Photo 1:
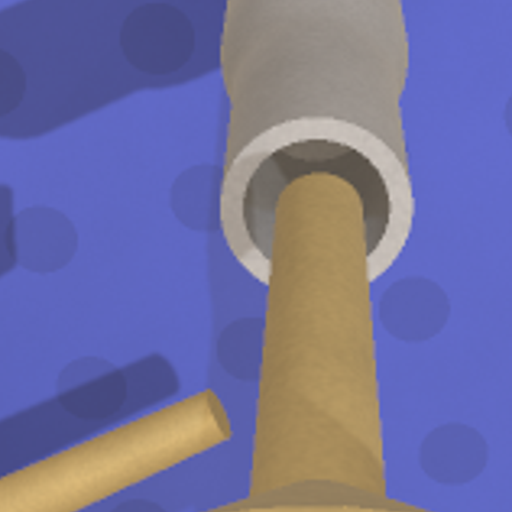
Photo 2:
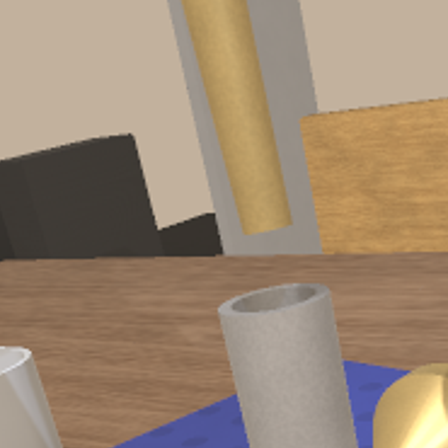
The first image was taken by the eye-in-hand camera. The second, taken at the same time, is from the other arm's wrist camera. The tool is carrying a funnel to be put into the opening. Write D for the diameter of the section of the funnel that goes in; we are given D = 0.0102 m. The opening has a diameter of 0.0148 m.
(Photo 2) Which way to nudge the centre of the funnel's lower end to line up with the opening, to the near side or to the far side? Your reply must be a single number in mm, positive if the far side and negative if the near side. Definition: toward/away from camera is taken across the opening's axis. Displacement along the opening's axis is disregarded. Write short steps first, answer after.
Photo 2: tip at (268, 229), opening at (273, 299)
Photo 1: tip at (319, 212), opening at (316, 208)
Let g be the gap along the axis, d the offset away from photo 2's camera, and s the offset to the right in photo 2
s ≈ 1.4 mm
In photo 2 it looks 10.9 mm out along the axis: 0.98 g + 0.22 d = 10.9
In photo 1 it looks 0.3 mm out along the axis: 0.36 g + 0.86 d - 0.35 s = 0.3
Solving: g = 12.0 mm, d = -4.1 mm
Answer: 4.1
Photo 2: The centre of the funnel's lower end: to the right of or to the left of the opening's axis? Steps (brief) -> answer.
Tip at (268, 229), opening at (273, 299)
Gap along the axis ≈ 12.1 mm
Pushed straight in, it lands at (283, 303)
Its miss has a component of 8.5 px right
Scale that way ≈ 5.93 px/mm
Offset = 8.5 / 5.93 = 1.4 mm
Answer: Right
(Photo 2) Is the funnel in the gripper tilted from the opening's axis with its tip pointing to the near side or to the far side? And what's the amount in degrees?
Near side, 6 degrees
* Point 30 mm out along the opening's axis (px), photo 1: (318, 336)
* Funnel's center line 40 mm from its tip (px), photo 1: (318, 461)
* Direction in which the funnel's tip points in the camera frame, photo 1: [-0.01, -0.43, 0.90]
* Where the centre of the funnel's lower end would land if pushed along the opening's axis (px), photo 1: (318, 167)
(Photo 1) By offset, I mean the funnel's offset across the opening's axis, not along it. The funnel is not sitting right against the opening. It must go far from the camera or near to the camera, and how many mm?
Far from the camera, by 4.4 mm.
